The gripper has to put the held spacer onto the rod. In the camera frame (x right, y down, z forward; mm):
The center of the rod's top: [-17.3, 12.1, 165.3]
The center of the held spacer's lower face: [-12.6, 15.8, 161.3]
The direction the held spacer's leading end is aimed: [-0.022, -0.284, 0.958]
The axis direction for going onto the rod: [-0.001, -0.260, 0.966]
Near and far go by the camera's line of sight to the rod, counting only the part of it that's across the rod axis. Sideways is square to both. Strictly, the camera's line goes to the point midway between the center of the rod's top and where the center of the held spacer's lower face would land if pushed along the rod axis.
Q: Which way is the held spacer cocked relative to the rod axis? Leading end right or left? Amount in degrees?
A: 1.5° left
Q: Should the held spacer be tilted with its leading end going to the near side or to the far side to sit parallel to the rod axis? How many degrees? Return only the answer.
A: 1.1° to the far side
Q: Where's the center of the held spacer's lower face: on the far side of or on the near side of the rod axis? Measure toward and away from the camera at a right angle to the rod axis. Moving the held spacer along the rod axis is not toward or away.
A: far side
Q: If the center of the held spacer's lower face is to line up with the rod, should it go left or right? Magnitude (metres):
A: 0.0052 m left
